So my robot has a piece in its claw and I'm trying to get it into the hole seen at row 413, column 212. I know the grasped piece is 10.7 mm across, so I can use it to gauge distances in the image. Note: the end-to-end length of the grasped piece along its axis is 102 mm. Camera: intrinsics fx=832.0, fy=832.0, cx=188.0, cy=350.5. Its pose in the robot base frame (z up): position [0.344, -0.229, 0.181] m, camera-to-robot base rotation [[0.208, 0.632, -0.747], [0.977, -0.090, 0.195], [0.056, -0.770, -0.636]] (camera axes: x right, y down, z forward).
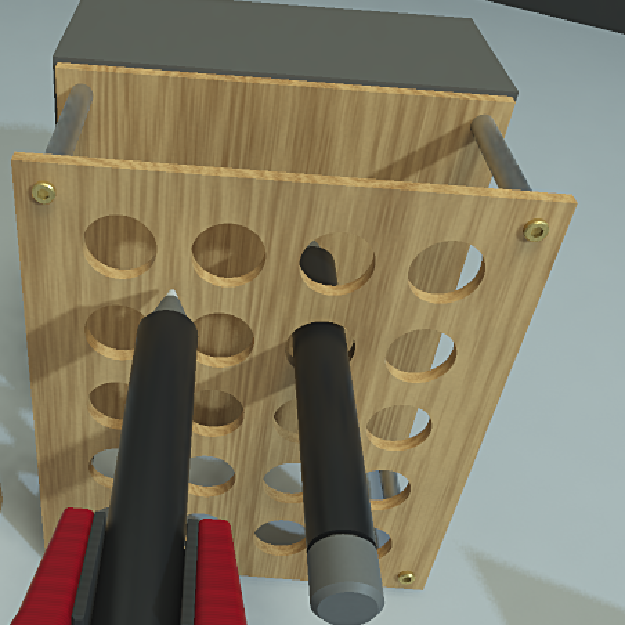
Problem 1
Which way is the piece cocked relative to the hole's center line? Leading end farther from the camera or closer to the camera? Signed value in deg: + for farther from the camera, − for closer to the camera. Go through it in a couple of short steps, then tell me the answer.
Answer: If it were straight, the piece would be seen about 36° from end-on
It's seen about 35° from end-on
Its rear end leans 36 - 35 = 1° closer to the camera, so its leading end points farther from the camera
Answer: 1
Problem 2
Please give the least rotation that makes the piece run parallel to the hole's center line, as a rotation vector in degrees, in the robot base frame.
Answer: [0, 0, 0]
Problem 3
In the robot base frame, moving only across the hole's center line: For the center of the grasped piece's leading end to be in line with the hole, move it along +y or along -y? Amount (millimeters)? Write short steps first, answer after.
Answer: Move right ≈ 9.8 mm, along [0.26, 0.97, 0.00]
Move farther from the camera ≈ 33.4 mm, along [0.00, 0.00, -1.00]
y: 9.8 × 0.97 + 33.4 × 0.0 = 9.5 mm
Answer: +y, 9.5 mm
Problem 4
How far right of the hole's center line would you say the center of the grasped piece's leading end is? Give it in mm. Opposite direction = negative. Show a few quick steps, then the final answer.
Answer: Leading end at [172, 291], hole at [212, 413]
Gap along the axis ≈ 3.2 mm
Pushed straight in, it lands at [173, 282]
Its miss has a component of 48.6 px left
Scale that way ≈ 4.97 px/mm
Offset = 48.6 / 4.97 = 9.8 mm
Answer: -9.8
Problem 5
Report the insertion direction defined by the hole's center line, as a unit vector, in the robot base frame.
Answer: [-0.97, 0.26, 0.00]
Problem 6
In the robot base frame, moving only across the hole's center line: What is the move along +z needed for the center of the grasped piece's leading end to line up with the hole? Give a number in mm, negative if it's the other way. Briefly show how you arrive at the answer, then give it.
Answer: Move right ≈ 9.8 mm, along [0.26, 0.97, 0.00]
Move farther from the camera ≈ 33.4 mm, along [0.00, 0.00, -1.00]
z: 9.8 × 0.0 + 33.4 × -1.0 = -33.4 mm
Answer: -33.4
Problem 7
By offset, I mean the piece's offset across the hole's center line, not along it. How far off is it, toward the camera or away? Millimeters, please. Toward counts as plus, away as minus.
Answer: +33.4 mm
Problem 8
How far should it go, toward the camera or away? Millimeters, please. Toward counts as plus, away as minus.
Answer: -33.4 mm
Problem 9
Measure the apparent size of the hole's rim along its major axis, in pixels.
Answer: 65 px
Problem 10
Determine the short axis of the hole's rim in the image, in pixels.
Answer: 47 px
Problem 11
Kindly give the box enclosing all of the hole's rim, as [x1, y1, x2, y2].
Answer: [179, 389, 244, 436]
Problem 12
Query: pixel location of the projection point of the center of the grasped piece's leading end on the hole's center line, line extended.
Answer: [211, 424]
